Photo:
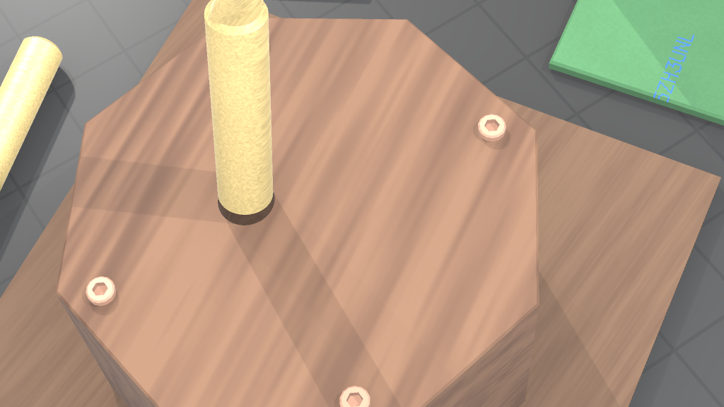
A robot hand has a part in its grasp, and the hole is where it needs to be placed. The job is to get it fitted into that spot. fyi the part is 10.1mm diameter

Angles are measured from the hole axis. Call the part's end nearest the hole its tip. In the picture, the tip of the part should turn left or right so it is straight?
right

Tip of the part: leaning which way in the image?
Left

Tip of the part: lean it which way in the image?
Right

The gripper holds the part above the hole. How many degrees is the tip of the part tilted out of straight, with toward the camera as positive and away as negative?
+9°

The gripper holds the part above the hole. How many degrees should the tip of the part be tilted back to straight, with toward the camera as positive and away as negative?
-9°

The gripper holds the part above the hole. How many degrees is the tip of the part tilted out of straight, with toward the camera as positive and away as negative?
+9°
